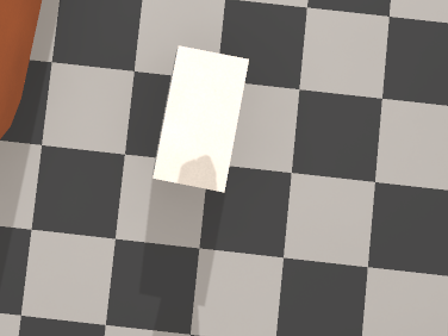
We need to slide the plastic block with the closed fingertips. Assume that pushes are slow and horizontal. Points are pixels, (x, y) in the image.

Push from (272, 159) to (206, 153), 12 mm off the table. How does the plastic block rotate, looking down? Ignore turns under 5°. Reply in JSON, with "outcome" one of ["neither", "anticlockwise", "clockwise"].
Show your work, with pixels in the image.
In the image, it goes mostly left.
The center of mass is at (198, 117).
The push's line passes below the center of mass.
Pushing left, below the center of mass, turns it clockwise.
Answer: {"outcome": "clockwise"}
